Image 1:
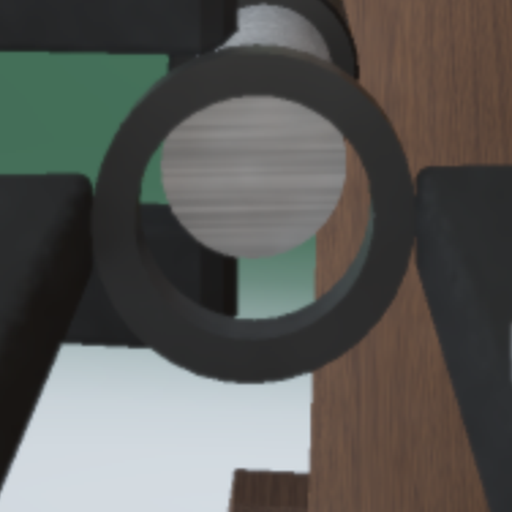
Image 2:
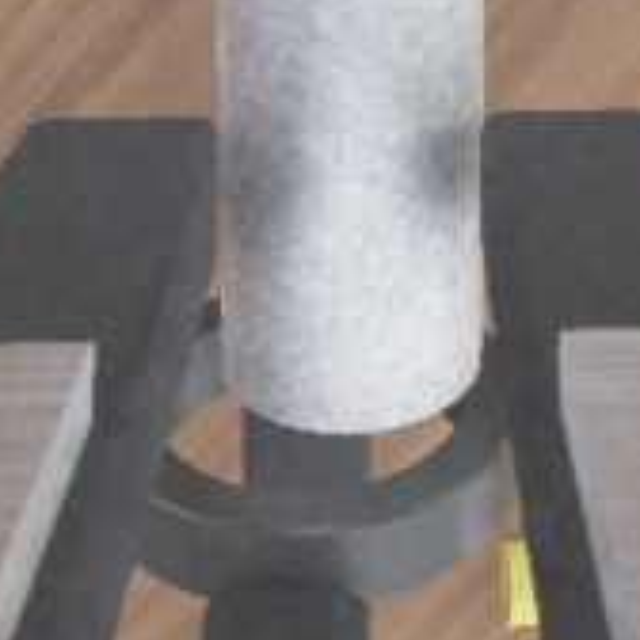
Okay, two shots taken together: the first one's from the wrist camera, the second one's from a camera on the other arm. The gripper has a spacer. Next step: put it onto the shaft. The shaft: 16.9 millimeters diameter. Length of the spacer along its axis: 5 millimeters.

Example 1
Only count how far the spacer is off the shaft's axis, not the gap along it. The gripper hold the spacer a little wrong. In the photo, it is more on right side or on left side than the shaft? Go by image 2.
Left side
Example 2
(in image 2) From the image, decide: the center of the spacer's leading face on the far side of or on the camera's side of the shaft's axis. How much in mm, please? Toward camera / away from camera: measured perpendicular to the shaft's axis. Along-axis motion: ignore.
0 mm
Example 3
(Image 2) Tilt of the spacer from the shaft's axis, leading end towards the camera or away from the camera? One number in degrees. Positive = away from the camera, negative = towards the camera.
0
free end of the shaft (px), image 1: [254, 163]
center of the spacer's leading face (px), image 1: [255, 201]
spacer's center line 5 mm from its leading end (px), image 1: [254, 216]
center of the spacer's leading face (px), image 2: [310, 392]
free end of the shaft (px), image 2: [351, 355]
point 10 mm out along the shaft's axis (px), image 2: [352, 493]
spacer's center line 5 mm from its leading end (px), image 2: [311, 460]
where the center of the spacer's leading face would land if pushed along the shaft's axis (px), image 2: [310, 354]
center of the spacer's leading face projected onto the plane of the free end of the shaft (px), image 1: [256, 194]
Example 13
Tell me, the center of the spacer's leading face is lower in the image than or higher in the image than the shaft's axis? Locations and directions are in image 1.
lower
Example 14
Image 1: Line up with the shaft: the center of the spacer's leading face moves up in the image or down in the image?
up
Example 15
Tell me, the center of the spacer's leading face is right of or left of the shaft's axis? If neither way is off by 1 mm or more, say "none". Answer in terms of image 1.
none
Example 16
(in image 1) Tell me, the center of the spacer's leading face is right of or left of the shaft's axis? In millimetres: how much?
0 mm
